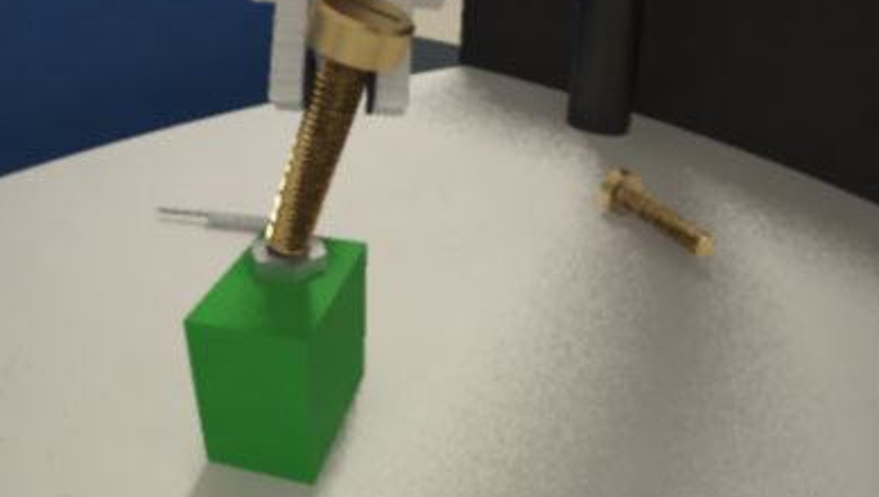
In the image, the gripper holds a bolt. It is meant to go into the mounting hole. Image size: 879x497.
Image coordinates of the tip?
[287, 240]
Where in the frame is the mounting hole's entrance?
[288, 247]
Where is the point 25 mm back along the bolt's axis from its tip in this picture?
[305, 186]
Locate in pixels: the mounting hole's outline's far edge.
[287, 237]
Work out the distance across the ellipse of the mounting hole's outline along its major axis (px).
46
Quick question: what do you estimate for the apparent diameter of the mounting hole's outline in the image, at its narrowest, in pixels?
21
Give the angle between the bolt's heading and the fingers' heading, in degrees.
40
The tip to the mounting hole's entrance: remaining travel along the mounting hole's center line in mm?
3 mm
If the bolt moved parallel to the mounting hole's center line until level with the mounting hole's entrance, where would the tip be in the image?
[288, 247]
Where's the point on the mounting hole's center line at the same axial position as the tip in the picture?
[287, 240]
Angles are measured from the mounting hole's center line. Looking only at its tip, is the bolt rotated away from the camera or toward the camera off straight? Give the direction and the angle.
Away from the camera, 15°
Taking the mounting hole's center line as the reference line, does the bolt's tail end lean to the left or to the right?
right
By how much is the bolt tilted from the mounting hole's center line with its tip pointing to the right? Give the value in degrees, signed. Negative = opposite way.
-16
